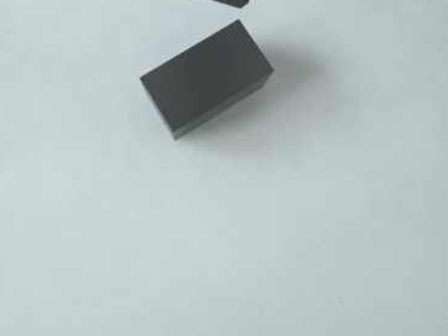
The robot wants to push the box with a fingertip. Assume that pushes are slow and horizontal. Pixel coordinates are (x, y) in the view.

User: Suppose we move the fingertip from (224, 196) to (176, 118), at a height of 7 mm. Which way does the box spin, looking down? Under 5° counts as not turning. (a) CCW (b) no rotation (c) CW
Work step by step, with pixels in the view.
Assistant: In the view, it goes mostly up.
The center of mass is at (205, 82). Projected to the push's height, it's at (204, 88).
The push's line passes left of the center of mass.
Pushing up, left of the center of mass, turns it clockwise.
Answer: c
